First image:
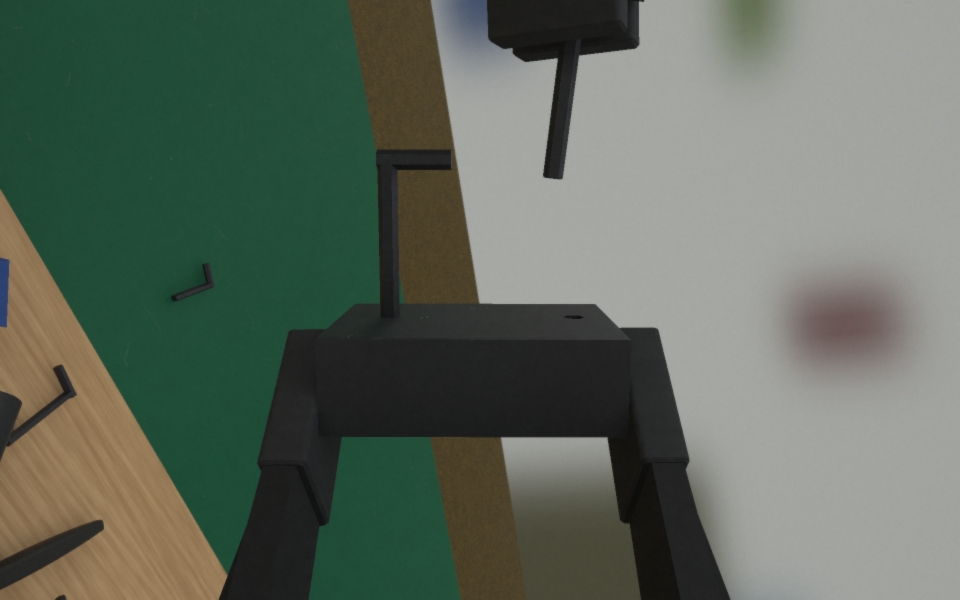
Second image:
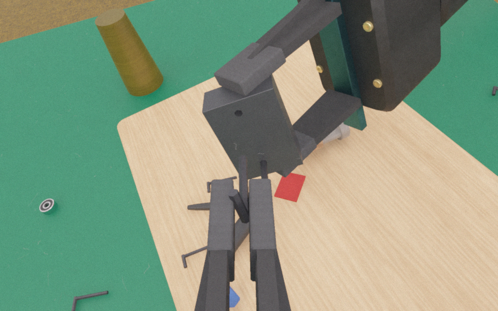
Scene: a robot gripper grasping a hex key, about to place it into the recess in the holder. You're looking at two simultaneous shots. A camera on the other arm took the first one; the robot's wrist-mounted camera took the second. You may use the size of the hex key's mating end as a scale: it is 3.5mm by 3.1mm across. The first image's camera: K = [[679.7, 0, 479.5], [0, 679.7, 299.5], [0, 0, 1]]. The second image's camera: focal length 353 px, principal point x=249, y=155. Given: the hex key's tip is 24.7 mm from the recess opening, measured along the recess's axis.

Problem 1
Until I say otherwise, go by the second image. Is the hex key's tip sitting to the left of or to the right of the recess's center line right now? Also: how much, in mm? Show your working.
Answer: Tip at x=242, y=157, recess at x=238, y=113
Gap along the axis ≈ 24.7 mm
Pushed straight in, it lands at x=242, y=120
Its miss has a component of 3.4 px to the right
Scale that way ≈ 2.22 px/mm
Offset = 3.4 / 2.22 = 1.5 mm
Final answer: Right, 1.5 mm
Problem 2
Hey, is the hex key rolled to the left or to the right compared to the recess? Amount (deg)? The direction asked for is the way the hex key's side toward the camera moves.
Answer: Unclear from this view: somewhere between 13° left and 17° right. I'd look again from closer, or from another side.
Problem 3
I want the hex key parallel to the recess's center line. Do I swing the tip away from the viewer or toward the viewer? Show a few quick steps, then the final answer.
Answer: If it were straight, the hex key would be seen about 44° from end-on
It's seen about 37° from end-on
Its rear end leans 44 - 37 = 7° toward the viewer, so its tip points away from the viewer
Final answer: Toward
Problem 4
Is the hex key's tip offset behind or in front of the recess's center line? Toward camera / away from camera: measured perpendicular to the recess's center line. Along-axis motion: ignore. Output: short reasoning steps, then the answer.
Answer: The second image: tip at x=242, y=157, recess at x=238, y=113
The first image: tip at x=552, y=178, recess at x=573, y=317
Let g be the gap along the axis, d the offset away from the second image's camera, and s the offset to the right in the second image
s ≈ 1.6 mm
In the second image it looks 17.9 mm out along the axis: 0.59 g + 0.8 d - 0.01 s = 17.9
In the first image it looks 24.2 mm out along the axis: 0.98 g + 0.04 d - 0.17 s = 24.2
Solving: g = 24.8 mm, d = 4.1 mm
Final answer: Behind
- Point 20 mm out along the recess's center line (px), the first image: x=576, y=205
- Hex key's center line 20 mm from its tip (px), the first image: x=568, y=59
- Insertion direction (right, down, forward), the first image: [0.00, 0.99, 0.16]
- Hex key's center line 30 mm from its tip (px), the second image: x=244, y=211
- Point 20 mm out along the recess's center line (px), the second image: x=238, y=142
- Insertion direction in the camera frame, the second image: [-0.03, -0.69, 0.73]
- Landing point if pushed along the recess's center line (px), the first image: x=550, y=316
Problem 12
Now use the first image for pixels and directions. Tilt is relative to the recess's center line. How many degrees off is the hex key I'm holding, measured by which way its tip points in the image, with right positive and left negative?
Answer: -6°
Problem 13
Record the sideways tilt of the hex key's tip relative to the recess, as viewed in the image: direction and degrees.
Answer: Left, 6°
